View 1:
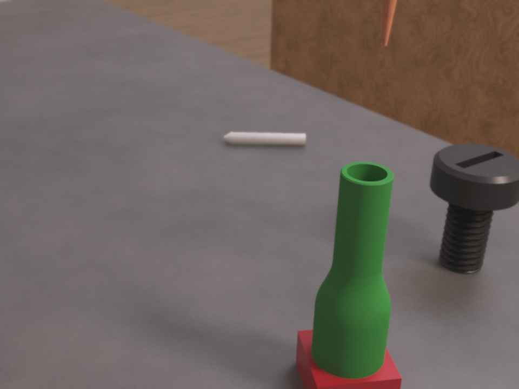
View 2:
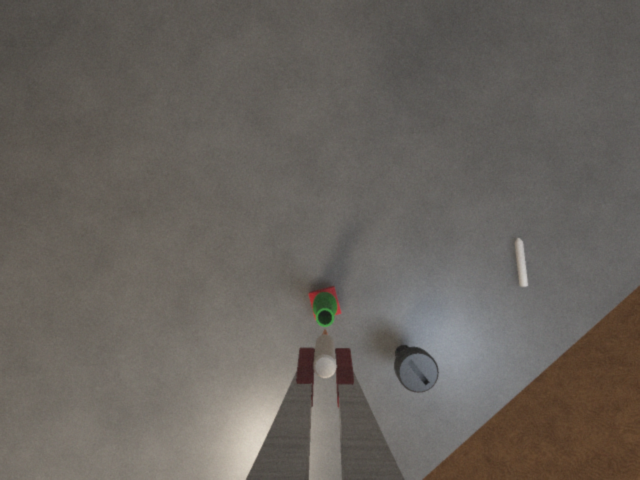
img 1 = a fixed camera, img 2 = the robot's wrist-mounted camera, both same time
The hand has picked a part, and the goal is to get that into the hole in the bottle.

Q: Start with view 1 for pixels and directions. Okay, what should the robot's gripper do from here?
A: It's lined up and straight, so push it straight in.
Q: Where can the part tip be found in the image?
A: (384, 45)
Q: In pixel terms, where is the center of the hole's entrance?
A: (367, 172)
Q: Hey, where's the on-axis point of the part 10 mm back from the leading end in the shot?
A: (388, 7)
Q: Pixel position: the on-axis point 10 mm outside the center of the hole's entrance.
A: (370, 141)
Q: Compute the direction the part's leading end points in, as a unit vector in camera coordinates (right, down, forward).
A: [-0.03, 0.88, 0.47]
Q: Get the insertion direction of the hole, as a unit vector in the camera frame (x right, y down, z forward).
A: [-0.02, 0.89, 0.46]
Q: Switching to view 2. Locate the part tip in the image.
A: (325, 330)
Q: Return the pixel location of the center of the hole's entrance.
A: (324, 317)
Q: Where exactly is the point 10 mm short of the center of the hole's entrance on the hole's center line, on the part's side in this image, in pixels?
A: (324, 320)
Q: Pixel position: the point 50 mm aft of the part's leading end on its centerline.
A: (324, 353)
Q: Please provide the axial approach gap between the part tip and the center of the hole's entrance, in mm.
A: 38 mm
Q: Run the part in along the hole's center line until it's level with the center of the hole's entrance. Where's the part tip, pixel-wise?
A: (325, 318)
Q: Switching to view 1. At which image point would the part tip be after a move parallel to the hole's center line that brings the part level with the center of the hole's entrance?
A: (370, 172)
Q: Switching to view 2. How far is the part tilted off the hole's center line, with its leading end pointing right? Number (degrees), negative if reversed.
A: +0.2
